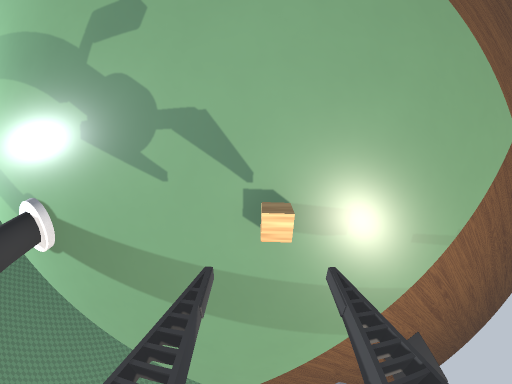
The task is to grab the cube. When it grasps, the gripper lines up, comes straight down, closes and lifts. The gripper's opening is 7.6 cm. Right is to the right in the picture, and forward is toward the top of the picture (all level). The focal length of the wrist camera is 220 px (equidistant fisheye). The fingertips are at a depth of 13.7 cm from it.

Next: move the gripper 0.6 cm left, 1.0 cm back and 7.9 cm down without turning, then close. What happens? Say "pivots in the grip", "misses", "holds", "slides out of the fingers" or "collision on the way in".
slides out of the fingers
